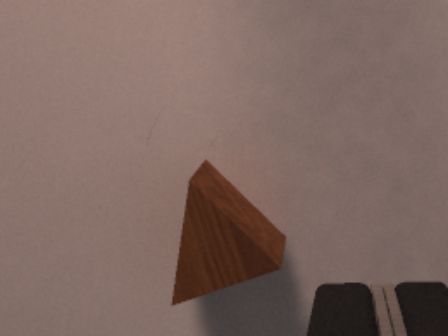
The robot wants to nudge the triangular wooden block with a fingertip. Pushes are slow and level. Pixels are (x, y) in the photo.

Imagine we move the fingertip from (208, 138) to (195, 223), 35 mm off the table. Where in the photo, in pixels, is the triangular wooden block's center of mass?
(221, 235)

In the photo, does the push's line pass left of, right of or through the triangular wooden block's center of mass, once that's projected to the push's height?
Left of it

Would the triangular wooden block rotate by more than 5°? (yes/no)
yes
